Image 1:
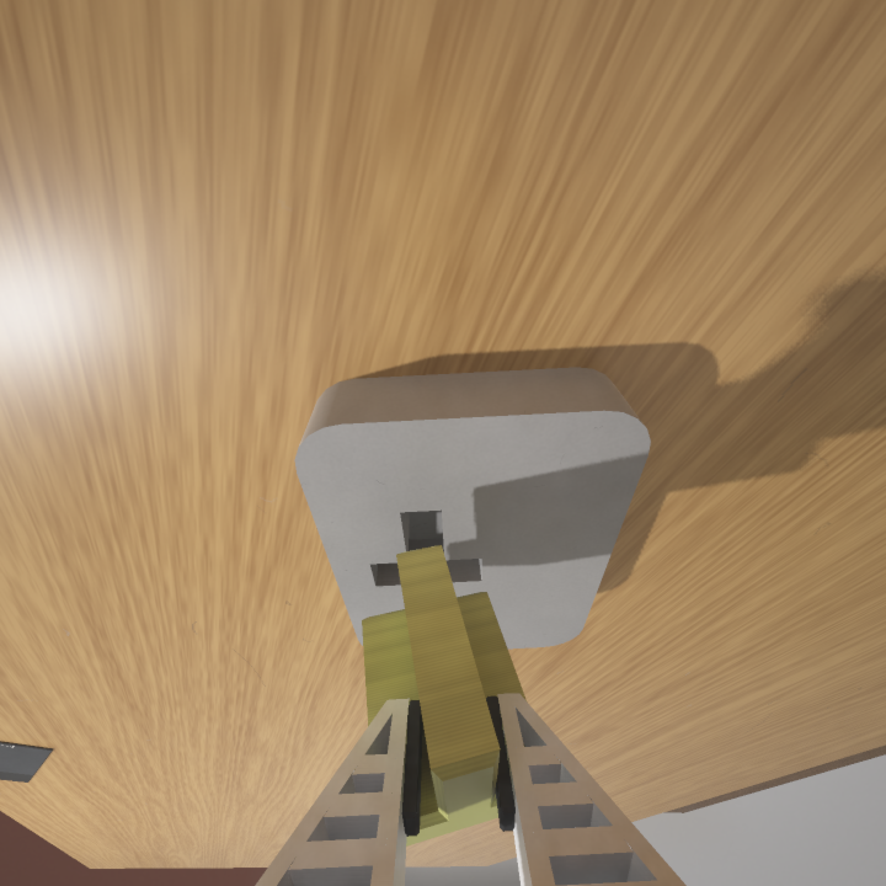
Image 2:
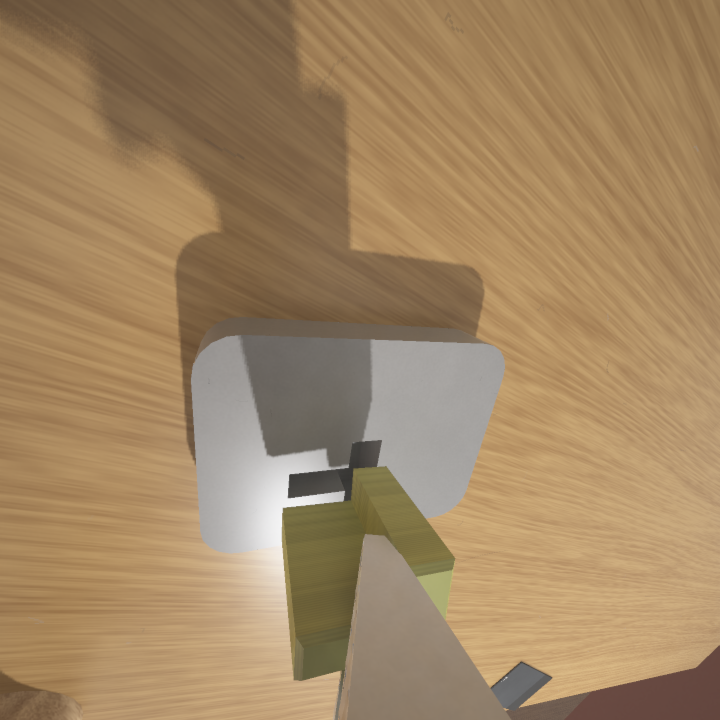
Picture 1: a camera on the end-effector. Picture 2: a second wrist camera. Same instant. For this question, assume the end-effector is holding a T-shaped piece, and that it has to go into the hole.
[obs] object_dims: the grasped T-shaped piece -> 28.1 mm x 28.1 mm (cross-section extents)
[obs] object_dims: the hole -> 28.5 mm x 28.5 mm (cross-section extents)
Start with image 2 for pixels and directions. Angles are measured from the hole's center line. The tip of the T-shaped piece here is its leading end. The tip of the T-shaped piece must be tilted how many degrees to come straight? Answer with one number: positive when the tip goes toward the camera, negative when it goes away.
+11°
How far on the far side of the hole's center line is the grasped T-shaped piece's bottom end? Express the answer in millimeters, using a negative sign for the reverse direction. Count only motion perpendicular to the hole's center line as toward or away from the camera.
-1.1
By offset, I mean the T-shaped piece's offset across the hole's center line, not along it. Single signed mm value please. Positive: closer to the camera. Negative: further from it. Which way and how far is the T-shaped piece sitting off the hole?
1.1
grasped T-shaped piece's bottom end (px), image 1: [423, 588]
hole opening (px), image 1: [425, 550]
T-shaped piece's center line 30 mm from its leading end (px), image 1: [457, 749]
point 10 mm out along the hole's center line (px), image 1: [425, 587]
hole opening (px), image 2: [333, 481]
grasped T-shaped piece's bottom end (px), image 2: [333, 513]
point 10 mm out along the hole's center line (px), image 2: [342, 504]
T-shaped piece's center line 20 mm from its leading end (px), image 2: [352, 570]
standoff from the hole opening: 12.7 mm
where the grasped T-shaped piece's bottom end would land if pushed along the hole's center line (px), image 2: [323, 482]
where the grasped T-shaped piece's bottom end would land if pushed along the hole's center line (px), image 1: [423, 541]
